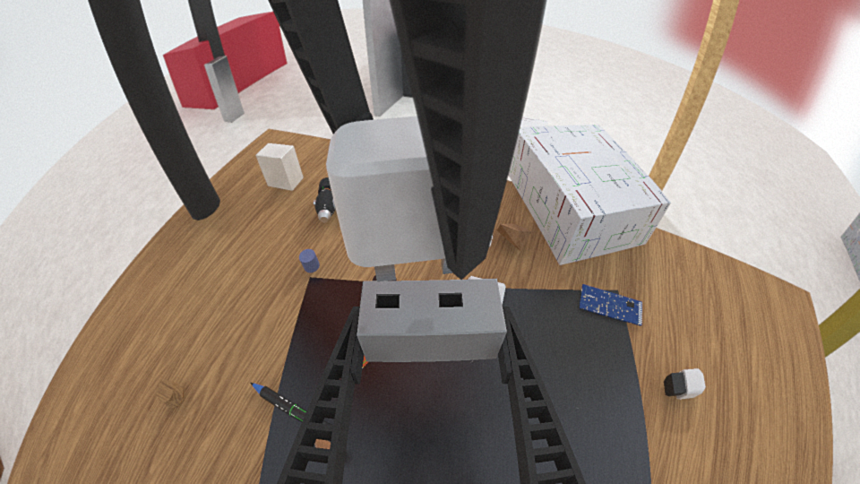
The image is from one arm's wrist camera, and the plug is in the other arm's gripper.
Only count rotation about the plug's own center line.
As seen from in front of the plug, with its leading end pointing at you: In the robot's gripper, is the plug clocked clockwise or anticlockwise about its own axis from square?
anticlockwise
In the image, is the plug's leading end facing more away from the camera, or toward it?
away
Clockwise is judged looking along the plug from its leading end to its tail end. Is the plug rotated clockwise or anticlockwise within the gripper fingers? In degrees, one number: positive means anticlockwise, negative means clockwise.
31.7
